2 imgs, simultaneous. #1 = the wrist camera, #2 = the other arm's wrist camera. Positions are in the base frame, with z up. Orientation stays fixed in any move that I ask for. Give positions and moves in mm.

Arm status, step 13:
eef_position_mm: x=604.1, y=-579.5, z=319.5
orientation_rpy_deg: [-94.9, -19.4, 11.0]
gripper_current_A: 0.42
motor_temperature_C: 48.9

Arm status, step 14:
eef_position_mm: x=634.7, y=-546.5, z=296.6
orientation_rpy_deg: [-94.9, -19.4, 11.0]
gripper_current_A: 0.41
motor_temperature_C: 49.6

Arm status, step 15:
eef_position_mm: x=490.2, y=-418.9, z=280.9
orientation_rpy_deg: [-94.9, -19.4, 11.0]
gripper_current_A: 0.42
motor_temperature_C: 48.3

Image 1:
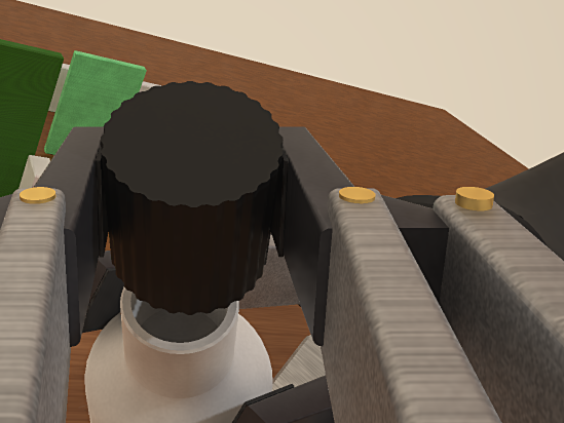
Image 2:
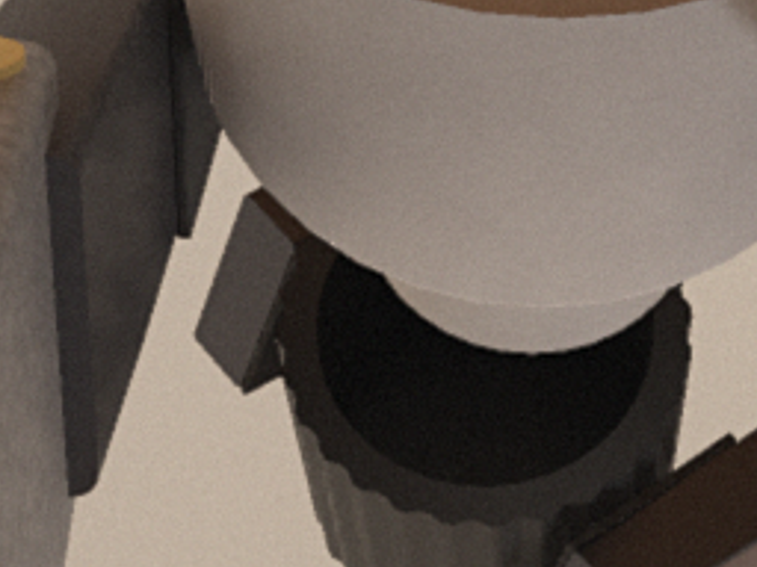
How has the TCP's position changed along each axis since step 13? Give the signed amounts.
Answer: x=-113.9, y=160.6, z=-38.6
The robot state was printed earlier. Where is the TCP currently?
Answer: x=490.2, y=-418.9, z=280.9
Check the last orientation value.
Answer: [-94.9, -19.4, 11.0]
